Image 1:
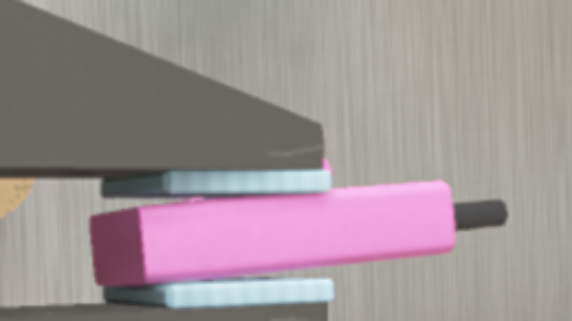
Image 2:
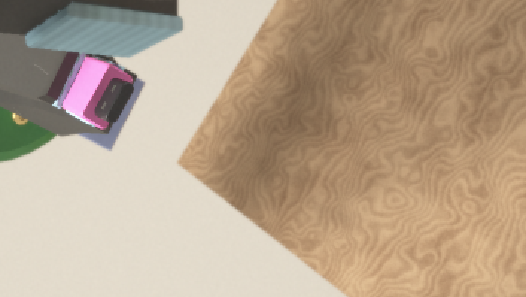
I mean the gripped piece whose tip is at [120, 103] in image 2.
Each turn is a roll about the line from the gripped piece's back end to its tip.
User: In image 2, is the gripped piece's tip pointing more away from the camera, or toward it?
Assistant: Toward

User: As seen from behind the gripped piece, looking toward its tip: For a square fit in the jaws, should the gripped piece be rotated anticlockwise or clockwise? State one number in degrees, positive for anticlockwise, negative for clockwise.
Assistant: -2
